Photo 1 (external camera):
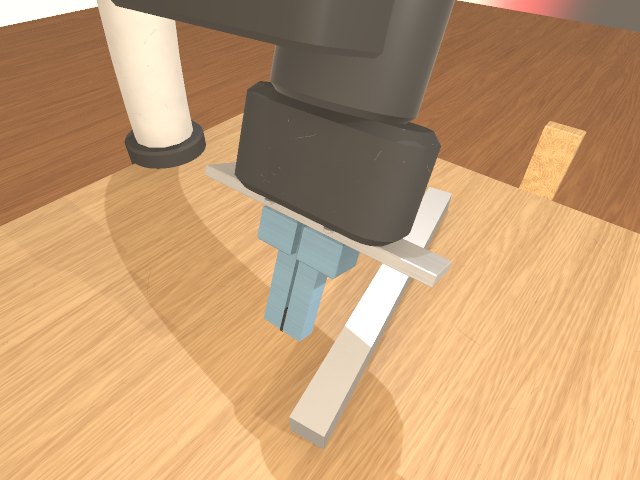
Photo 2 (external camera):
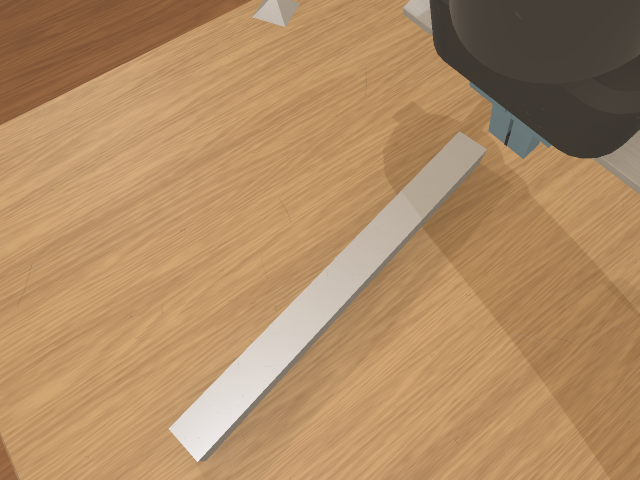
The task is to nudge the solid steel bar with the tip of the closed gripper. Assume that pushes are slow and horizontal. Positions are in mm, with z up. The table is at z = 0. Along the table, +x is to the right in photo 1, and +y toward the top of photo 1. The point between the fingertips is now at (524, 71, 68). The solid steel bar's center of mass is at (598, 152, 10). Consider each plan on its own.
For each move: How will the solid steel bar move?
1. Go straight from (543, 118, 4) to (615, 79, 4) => It slides, and turns counterclockwise by about 30° (seen from above).
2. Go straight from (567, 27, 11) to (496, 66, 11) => It slides, and turns clockwise by about 25° (seen from above).
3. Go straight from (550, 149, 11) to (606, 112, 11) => It slides, and turns counterclockwise by about 20° (seen from above).
